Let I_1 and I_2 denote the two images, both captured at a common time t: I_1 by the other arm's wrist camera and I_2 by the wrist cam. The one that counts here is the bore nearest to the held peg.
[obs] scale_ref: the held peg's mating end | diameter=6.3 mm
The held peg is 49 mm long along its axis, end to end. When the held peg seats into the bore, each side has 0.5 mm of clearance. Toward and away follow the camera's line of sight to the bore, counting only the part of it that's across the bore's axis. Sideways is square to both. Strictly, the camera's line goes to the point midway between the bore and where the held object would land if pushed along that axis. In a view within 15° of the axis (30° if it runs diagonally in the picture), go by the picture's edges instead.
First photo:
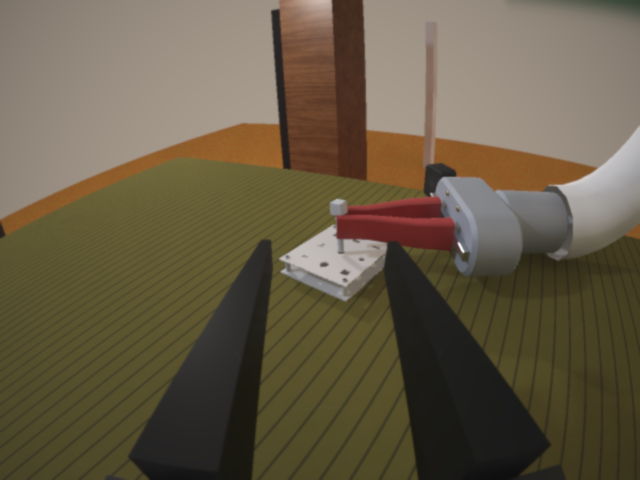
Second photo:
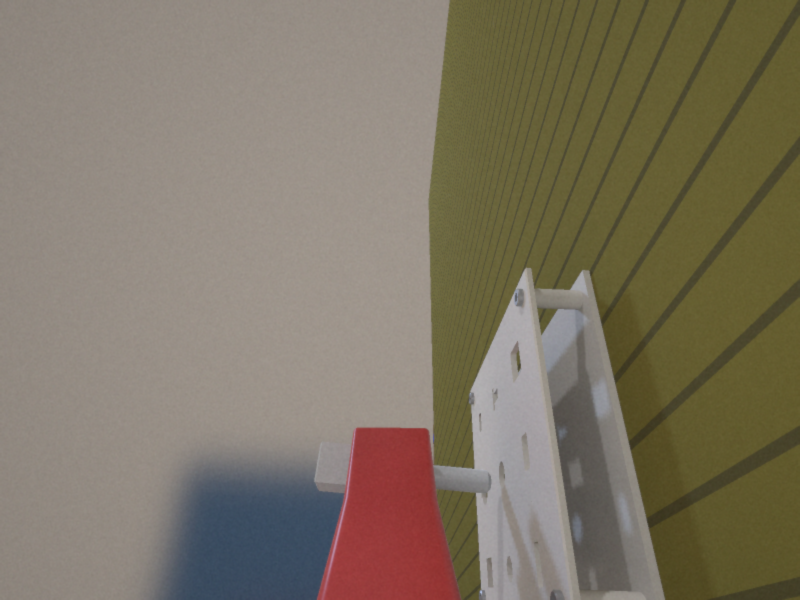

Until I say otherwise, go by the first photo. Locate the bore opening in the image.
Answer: [341, 252]

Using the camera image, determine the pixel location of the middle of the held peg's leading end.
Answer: [340, 250]

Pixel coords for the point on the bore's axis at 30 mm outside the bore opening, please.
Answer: [340, 223]

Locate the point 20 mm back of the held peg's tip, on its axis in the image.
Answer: [339, 231]

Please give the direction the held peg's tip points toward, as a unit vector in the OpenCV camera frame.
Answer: [0.07, 0.90, 0.44]

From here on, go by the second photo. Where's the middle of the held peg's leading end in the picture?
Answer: [489, 482]

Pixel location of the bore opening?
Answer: [501, 474]

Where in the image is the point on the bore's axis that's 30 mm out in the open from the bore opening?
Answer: [395, 470]

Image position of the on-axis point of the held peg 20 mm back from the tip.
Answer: [420, 475]

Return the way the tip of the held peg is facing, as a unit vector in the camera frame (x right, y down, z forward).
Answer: [1.00, 0.09, 0.00]

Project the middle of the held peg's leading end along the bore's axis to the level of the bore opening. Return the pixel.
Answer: [500, 482]

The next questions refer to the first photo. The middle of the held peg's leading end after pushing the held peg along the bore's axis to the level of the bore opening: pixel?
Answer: [340, 253]

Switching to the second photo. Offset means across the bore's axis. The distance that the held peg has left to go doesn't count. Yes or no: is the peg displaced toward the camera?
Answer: No

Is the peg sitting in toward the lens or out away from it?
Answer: out

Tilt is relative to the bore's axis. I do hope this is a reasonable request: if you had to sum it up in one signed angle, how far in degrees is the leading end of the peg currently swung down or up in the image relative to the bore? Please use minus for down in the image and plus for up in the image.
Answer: -2.7°

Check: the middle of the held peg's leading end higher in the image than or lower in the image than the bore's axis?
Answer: Lower

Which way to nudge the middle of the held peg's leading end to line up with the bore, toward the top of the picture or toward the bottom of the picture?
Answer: Up
